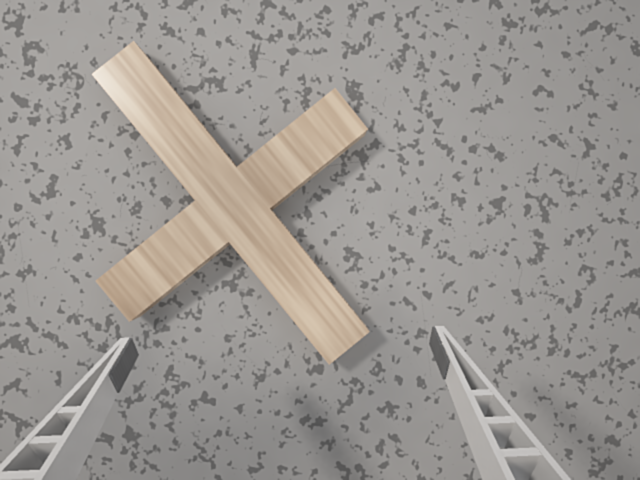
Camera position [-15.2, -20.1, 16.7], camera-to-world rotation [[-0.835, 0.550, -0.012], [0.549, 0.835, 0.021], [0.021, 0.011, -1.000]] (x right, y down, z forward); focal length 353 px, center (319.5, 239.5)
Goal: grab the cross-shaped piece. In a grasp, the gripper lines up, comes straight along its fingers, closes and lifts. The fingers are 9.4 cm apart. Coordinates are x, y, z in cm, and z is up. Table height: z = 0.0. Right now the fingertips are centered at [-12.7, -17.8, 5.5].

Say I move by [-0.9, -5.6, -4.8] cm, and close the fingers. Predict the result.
It's held firmly, and lifts cleanly.

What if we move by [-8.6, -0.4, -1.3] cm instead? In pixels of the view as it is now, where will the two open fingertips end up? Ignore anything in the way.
[350, 192] and [609, 184]

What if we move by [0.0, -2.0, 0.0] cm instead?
[100, 293] and [396, 283]

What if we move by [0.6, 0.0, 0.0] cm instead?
[119, 356] and [414, 345]

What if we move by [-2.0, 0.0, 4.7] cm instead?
[97, 367] and [601, 347]

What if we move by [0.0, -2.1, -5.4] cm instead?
[169, 273] and [368, 267]

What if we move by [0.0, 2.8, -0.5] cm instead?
[191, 410] and [469, 398]
